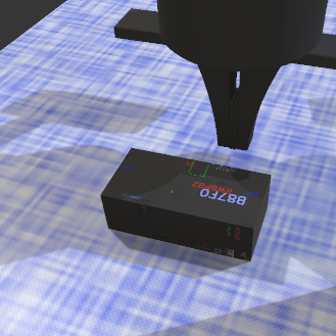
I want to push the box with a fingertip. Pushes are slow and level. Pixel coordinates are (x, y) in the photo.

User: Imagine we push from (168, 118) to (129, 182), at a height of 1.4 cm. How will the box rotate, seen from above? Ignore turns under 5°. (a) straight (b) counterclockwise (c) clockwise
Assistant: b
